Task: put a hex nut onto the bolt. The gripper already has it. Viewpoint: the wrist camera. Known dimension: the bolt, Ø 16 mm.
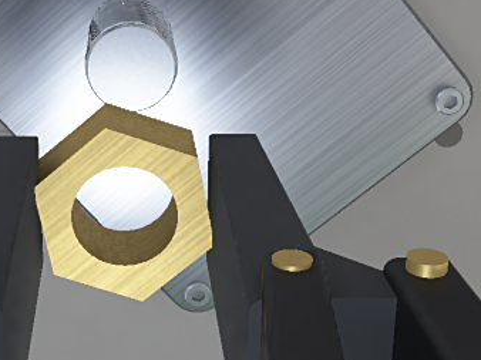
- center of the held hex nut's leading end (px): (123, 185)
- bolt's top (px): (131, 69)
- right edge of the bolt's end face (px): (174, 68)
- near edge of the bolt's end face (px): (130, 26)
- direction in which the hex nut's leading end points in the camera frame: [0.00, -0.34, 0.94]
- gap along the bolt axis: 7.1 mm
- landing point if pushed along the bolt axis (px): (123, 170)
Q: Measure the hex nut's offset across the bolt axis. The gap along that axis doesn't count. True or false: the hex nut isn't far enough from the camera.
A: False
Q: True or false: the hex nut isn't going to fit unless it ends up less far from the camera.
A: True
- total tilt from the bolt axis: 0°
